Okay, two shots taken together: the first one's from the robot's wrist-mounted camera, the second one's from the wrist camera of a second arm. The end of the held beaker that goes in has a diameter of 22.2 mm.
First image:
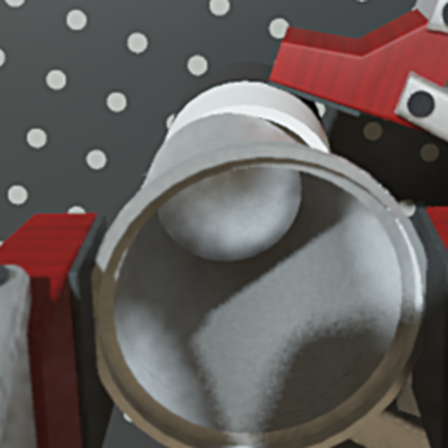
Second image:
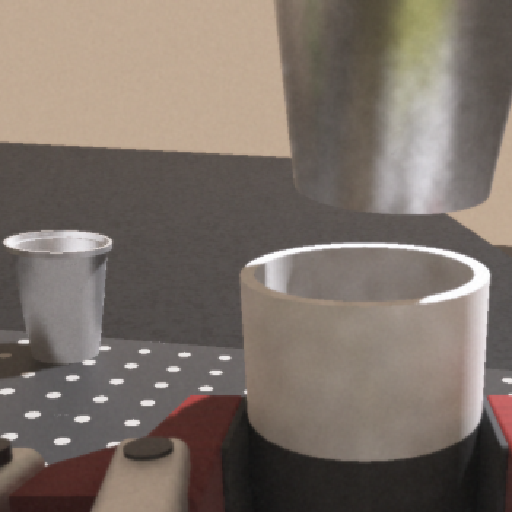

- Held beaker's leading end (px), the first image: (228, 190)
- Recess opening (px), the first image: (245, 197)
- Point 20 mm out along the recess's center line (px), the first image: (243, 247)
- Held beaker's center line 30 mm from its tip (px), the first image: (252, 275)
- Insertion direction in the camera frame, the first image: [-0.02, -0.28, 0.96]
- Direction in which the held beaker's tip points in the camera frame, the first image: [-0.14, -0.27, 0.95]
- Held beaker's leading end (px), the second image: (391, 186)
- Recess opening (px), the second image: (364, 270)
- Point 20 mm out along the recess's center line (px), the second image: (364, 84)
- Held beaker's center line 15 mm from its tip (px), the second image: (400, 45)
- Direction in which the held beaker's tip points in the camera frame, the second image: [-0.04, 0.89, 0.45]
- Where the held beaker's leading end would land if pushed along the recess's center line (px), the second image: (391, 263)
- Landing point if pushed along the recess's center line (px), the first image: (229, 171)
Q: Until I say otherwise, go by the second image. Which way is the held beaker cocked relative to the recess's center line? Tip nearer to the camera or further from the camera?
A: Further
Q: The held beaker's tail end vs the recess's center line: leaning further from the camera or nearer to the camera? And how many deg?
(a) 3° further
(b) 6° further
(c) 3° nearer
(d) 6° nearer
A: d
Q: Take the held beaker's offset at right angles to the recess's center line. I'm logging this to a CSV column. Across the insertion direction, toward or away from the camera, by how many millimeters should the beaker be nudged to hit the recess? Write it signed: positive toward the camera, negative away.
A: 3.5
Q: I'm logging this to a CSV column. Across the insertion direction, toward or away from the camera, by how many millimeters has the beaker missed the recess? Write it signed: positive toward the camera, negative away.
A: -3.5
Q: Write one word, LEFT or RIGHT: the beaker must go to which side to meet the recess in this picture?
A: LEFT
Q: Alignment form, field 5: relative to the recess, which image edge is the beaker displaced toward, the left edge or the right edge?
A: Right edge
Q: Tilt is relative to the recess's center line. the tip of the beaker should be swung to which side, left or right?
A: right
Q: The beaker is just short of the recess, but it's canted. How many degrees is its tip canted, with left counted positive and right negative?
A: +3°
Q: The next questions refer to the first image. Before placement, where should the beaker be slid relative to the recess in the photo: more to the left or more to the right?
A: It should be slid more to the right.
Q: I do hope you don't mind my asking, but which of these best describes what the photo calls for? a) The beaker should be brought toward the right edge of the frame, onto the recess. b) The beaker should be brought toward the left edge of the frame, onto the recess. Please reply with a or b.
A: a
